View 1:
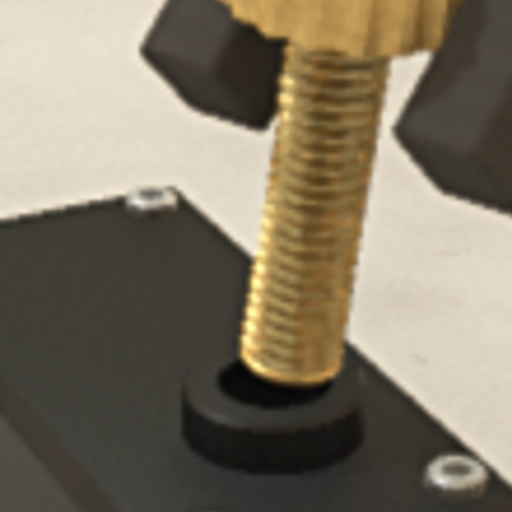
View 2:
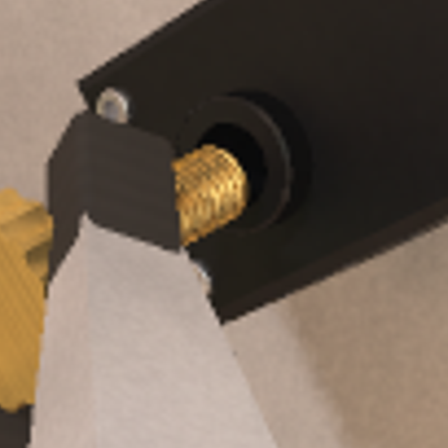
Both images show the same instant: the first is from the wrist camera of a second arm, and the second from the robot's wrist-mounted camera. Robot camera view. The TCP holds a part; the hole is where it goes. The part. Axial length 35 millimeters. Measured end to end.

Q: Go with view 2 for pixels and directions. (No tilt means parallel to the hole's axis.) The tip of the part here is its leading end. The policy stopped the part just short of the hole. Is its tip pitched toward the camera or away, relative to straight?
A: Its tip is pitched toward the camera.
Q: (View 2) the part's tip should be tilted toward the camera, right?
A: no
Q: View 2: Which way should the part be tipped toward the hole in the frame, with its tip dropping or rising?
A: dropping
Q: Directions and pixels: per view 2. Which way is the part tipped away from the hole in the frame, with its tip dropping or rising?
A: rising
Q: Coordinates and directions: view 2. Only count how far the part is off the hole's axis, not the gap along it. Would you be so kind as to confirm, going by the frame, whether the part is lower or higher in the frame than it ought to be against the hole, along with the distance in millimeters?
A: Lower, 1.2 mm
